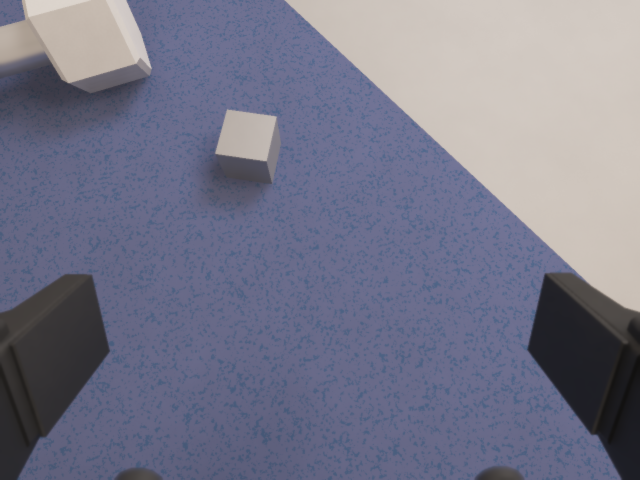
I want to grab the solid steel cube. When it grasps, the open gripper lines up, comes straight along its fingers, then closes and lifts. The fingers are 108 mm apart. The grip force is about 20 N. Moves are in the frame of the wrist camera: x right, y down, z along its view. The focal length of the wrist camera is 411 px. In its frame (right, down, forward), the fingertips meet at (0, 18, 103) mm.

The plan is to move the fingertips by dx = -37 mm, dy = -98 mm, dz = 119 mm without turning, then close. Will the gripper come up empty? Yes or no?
Yes
